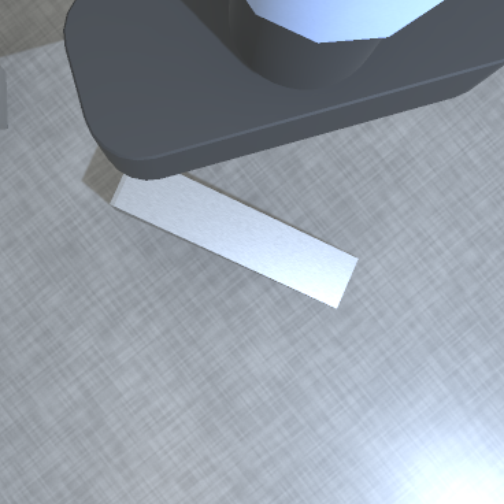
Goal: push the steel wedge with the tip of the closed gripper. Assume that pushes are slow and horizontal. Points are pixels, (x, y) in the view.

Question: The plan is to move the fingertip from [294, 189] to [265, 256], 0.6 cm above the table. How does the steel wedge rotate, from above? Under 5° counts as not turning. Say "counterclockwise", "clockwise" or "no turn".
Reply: clockwise

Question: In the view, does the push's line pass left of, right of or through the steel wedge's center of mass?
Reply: Right of it

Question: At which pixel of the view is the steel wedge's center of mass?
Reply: [208, 220]

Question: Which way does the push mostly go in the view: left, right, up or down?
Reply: down
